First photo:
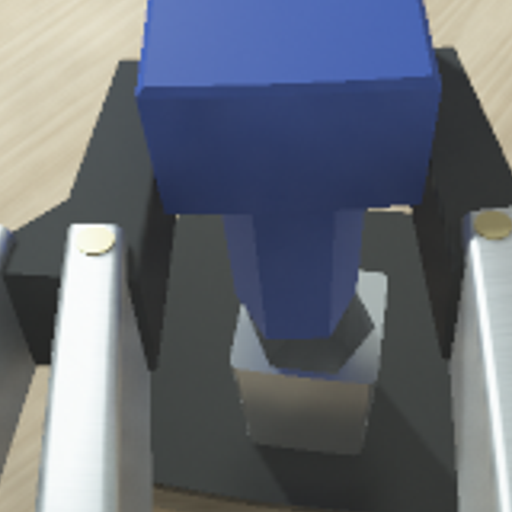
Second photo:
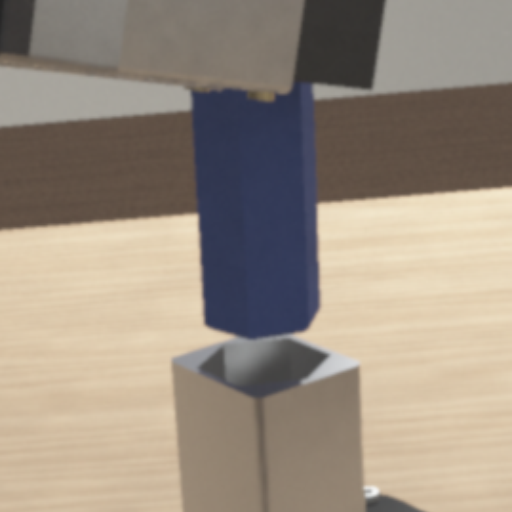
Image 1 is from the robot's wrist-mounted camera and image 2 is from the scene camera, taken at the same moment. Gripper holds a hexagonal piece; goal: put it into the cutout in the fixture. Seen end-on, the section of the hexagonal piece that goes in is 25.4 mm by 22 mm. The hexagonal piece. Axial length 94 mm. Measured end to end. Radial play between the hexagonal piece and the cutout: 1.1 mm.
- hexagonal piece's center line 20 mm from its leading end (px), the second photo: [258, 228]
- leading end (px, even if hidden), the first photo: [296, 294]
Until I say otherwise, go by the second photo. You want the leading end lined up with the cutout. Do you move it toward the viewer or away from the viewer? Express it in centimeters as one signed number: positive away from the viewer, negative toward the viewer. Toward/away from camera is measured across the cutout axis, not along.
-0.44
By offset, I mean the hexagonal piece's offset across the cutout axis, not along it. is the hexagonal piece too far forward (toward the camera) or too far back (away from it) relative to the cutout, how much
too far back, 4.4 mm
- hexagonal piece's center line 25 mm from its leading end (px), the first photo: [294, 240]
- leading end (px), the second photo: [262, 321]
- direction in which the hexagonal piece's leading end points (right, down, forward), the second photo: [0.08, 0.94, 0.34]
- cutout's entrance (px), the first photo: [310, 320]
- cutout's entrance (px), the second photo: [263, 361]
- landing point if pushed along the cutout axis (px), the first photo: [297, 307]
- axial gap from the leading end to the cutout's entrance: 0.71 cm
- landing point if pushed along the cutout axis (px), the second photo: [264, 353]
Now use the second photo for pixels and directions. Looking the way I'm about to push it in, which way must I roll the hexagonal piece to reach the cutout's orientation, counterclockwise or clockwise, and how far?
Clockwise, 10°.
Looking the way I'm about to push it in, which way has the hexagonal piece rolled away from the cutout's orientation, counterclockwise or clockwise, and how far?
Counterclockwise, 10°.
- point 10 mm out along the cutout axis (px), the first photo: [310, 303]
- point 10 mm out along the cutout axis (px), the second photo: [261, 315]
